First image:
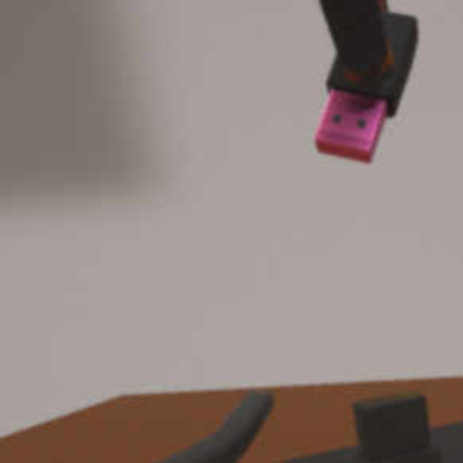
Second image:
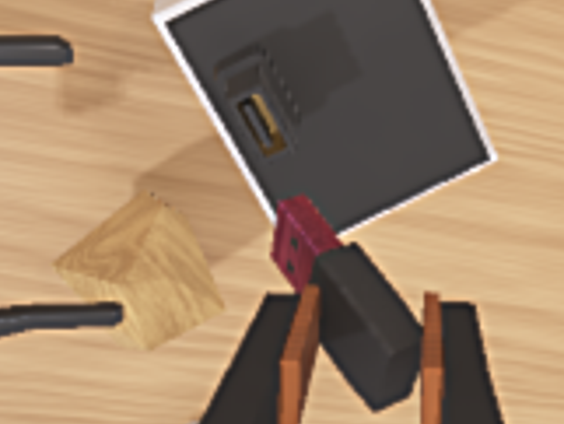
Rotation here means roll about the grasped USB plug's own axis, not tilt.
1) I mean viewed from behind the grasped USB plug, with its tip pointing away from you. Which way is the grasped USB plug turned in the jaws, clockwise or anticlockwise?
clockwise

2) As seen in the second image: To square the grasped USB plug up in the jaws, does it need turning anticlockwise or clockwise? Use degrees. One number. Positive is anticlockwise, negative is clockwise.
12

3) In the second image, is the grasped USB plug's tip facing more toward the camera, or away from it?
away

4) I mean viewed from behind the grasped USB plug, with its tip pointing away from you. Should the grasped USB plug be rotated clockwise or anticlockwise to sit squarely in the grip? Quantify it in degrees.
anticlockwise, 12°

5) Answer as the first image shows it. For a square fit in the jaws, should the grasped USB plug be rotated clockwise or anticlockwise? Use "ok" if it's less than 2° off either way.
clockwise
